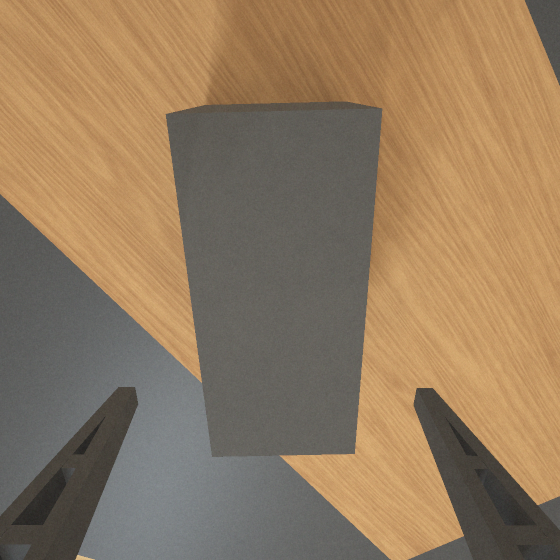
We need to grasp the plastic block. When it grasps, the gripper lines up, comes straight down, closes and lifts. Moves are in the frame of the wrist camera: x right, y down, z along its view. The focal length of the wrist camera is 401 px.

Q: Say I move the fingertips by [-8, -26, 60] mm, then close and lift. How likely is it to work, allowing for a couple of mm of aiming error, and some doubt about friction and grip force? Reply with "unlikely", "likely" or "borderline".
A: unlikely

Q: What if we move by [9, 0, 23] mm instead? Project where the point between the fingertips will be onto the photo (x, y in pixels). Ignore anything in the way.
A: [302, 375]

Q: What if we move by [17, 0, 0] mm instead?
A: [336, 396]
